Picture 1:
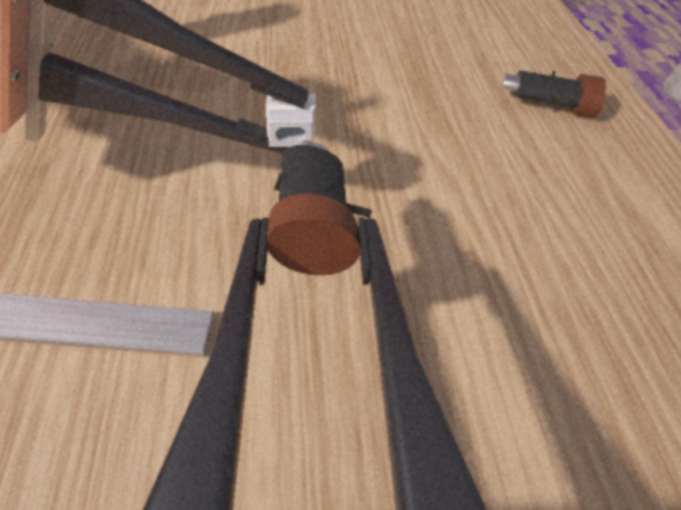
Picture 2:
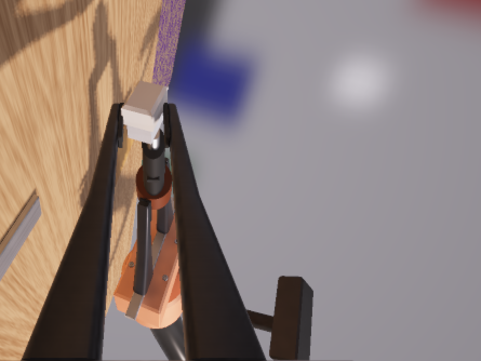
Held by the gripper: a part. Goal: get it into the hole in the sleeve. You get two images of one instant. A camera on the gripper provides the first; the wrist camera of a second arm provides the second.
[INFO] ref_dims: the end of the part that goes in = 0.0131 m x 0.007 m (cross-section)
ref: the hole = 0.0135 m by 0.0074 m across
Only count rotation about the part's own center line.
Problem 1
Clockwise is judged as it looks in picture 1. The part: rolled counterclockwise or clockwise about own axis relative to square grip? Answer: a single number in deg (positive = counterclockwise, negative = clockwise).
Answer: -19.0
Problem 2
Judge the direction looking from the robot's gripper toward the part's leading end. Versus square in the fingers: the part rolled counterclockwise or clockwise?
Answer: Clockwise
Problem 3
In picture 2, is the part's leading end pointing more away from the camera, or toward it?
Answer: Toward
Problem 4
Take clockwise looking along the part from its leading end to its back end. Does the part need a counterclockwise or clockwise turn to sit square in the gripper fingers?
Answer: Clockwise
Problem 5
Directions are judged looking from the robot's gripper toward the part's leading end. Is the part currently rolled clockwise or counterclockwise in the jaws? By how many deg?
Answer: 19.0° clockwise
